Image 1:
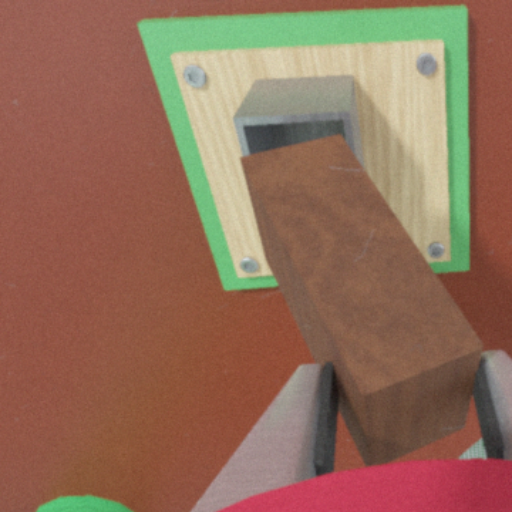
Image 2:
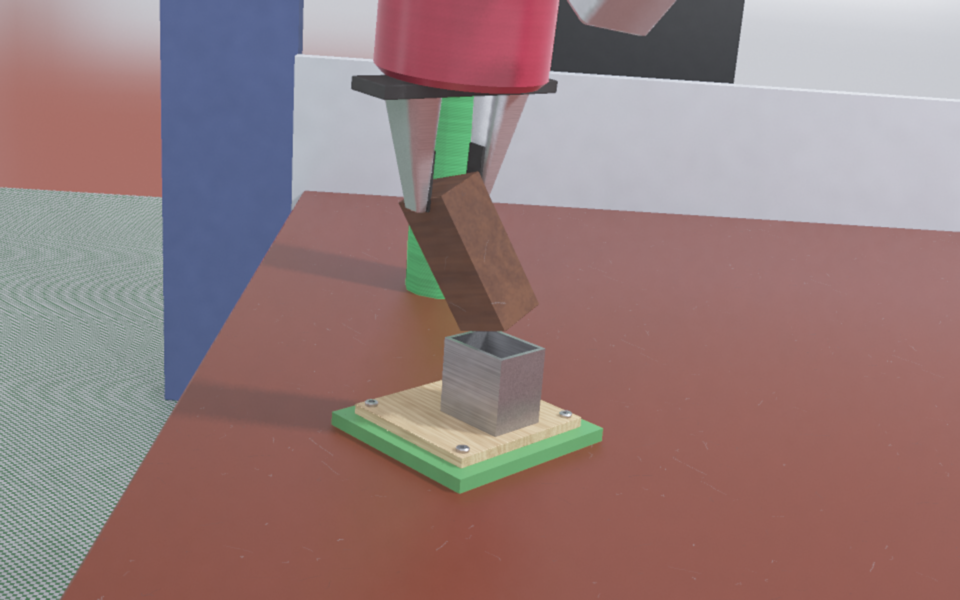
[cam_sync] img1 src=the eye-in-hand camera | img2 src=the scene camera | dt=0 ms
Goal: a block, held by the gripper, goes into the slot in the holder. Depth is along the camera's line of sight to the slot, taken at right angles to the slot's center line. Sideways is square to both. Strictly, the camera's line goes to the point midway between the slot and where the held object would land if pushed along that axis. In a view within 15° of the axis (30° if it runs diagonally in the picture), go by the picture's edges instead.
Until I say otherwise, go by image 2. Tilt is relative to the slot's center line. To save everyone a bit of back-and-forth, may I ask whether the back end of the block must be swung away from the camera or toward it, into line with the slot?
Away

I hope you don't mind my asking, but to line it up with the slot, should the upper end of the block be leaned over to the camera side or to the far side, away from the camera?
Far side

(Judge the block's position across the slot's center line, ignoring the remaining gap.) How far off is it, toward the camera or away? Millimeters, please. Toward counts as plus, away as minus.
+1.2 mm

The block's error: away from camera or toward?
Toward the camera.

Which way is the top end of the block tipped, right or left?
It's tipped left.

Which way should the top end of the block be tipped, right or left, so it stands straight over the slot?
It should be tipped right.

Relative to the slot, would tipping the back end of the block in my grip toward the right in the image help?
Yes

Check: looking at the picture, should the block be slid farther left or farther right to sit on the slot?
Farther left

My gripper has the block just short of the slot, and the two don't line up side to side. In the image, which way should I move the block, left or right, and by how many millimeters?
Left, 1.3 mm
